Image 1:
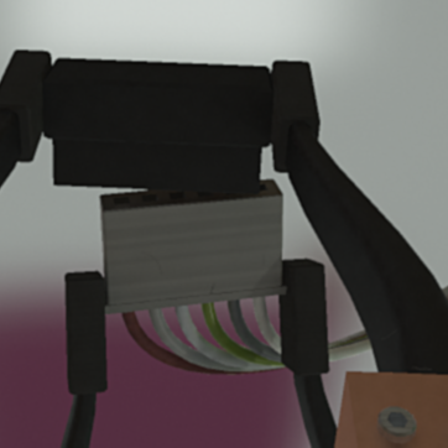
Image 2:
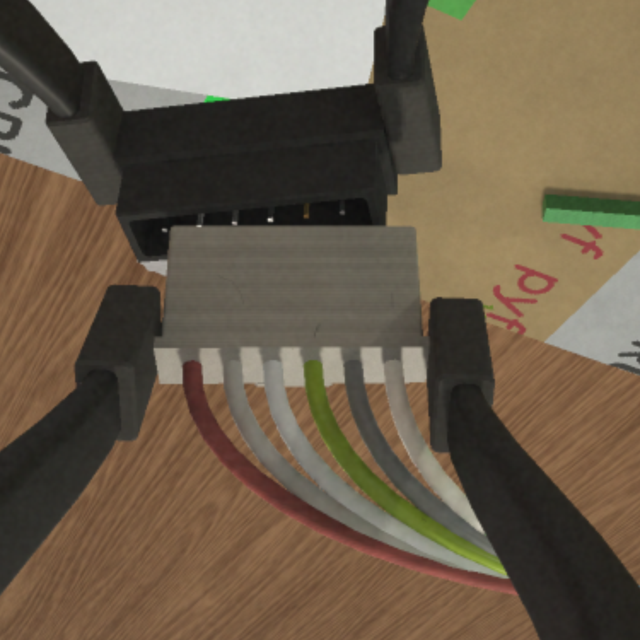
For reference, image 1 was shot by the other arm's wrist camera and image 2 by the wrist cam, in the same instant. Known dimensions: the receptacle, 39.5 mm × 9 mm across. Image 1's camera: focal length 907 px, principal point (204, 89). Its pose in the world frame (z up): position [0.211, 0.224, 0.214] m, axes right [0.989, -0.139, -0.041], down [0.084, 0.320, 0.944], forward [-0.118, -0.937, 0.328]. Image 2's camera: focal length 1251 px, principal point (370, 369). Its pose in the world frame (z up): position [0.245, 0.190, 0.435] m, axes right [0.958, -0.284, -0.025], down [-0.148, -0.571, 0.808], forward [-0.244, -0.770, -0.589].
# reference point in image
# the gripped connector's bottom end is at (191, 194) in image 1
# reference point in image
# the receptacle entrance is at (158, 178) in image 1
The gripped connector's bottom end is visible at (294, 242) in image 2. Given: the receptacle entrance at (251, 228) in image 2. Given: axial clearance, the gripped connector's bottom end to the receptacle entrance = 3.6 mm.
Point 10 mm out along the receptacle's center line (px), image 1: (157, 220)
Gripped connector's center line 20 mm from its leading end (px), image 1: (192, 275)
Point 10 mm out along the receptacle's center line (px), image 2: (246, 274)
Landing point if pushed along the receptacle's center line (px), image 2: (295, 226)
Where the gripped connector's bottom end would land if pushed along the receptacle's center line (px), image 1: (191, 178)
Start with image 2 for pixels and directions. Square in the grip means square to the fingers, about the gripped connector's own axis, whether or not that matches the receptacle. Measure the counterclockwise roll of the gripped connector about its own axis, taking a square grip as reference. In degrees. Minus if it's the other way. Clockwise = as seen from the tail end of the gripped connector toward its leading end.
0.0
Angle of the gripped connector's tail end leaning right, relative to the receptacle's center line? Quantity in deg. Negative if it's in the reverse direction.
+2.9
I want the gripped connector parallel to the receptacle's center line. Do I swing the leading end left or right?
Right
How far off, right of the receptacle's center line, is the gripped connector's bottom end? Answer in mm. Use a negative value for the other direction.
+7.1
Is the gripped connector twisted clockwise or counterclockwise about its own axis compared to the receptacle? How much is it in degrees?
Clockwise, 11.3°
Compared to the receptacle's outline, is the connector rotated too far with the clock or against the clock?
with
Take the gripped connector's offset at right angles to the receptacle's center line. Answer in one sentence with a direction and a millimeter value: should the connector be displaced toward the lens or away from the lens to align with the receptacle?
It should be displaced 1.5 mm away from the lens.
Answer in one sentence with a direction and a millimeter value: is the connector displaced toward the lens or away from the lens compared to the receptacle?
It is displaced 1.5 mm toward the lens.
